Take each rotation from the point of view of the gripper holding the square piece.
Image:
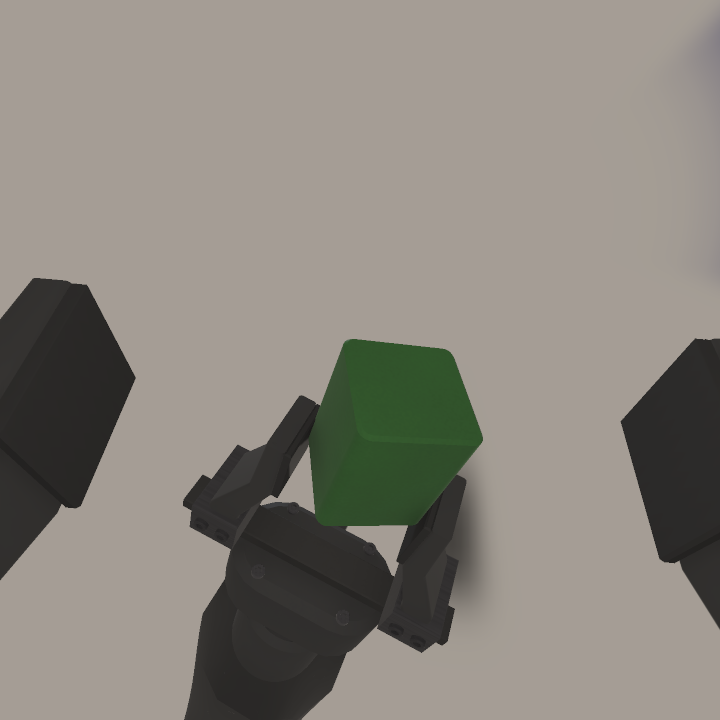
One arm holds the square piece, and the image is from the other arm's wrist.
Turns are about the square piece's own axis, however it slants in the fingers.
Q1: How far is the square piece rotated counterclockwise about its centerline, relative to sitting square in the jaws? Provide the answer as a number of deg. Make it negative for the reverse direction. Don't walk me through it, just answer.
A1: -30
